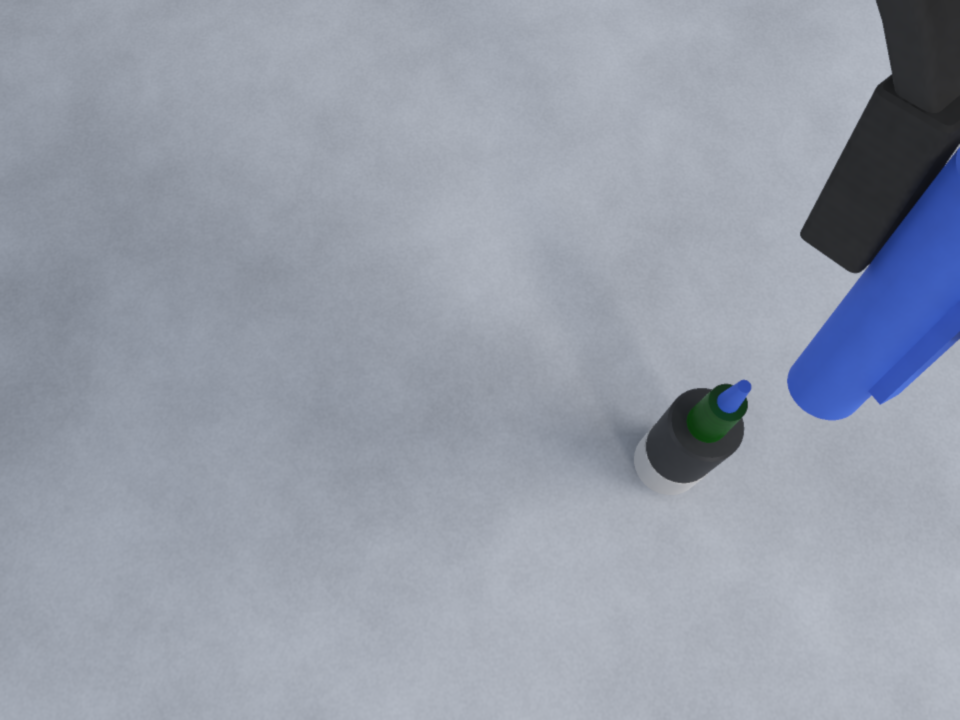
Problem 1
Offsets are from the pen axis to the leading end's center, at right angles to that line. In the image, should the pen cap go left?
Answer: Yes
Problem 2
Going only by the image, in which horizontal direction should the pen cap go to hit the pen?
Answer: Leftward
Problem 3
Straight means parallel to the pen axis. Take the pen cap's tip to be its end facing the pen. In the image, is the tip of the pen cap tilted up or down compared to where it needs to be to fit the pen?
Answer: down
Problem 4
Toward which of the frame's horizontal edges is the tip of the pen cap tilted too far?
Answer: Toward the bottom edge
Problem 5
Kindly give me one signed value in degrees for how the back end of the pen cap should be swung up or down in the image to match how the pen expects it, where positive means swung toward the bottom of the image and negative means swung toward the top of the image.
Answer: +7°
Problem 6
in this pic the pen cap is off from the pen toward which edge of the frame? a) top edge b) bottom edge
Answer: b
